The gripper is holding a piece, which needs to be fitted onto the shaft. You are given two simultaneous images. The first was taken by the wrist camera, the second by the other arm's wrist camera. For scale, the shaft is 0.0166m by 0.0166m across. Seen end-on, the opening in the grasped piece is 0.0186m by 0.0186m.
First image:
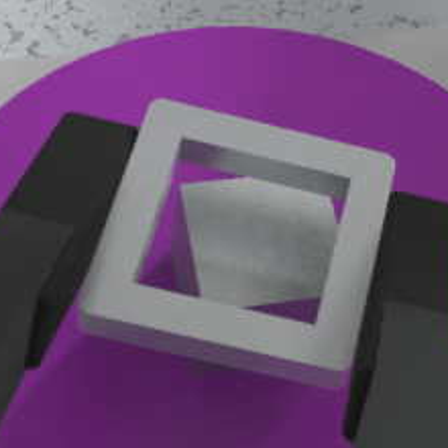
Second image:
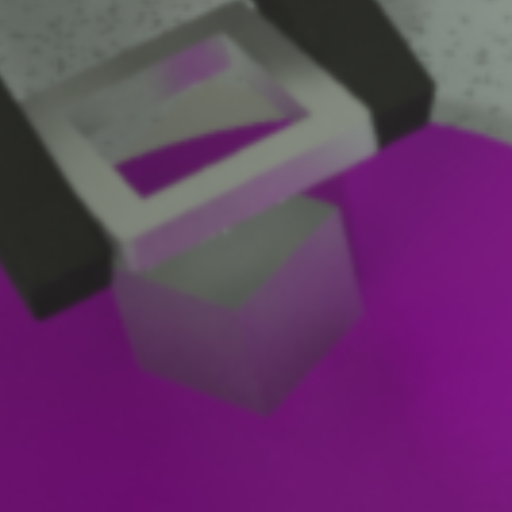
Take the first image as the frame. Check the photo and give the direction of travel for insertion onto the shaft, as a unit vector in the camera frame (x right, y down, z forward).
[-0.24, 0.62, 0.74]
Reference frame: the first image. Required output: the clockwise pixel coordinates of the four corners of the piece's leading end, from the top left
[150, 119], [390, 178], [343, 393], [73, 332]
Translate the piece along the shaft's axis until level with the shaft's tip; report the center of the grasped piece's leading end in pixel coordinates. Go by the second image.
[208, 196]
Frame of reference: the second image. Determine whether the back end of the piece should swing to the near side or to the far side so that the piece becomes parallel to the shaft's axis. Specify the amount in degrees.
0.0 degrees
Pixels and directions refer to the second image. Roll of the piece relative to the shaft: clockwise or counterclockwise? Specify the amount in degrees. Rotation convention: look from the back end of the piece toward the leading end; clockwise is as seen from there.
23.9 degrees clockwise
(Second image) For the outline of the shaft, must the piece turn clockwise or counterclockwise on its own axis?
counterclockwise
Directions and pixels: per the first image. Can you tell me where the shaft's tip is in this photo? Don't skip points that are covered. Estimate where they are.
[266, 237]
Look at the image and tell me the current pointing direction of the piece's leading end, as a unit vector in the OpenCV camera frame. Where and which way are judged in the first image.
[-0.24, 0.62, 0.74]
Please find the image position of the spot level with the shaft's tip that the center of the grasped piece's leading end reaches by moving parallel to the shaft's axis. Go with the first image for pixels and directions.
[236, 281]
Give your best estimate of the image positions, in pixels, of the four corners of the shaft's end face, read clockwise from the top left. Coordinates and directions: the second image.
[104, 264], [207, 165], [338, 207], [236, 311]
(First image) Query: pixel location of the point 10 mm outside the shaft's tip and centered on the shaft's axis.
[277, 187]
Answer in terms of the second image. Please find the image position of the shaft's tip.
[221, 235]
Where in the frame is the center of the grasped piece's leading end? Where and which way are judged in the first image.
[242, 250]
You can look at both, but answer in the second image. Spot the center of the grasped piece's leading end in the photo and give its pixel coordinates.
[194, 147]
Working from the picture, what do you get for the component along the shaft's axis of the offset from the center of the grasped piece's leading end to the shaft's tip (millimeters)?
6.3
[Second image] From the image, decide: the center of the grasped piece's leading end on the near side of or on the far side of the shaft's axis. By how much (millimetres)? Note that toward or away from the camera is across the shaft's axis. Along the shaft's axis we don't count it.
6.6 mm to the far side
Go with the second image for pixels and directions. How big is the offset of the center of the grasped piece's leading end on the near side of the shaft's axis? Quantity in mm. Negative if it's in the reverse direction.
-6.6
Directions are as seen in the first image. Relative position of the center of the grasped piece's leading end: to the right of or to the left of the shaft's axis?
left
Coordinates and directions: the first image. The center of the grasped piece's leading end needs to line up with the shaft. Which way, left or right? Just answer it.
right
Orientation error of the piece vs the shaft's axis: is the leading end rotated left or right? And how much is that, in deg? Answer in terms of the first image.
0.0 degrees
